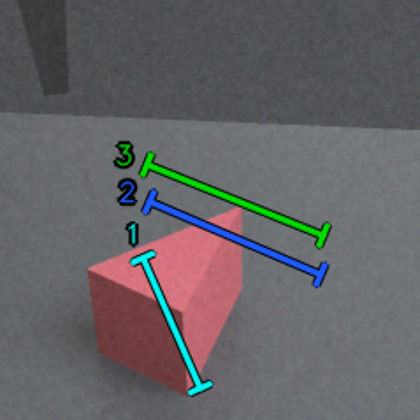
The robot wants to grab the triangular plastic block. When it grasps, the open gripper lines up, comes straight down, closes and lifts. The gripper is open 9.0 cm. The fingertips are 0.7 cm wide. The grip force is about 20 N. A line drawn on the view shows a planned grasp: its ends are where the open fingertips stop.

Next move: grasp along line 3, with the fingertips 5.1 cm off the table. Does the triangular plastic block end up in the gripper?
No.
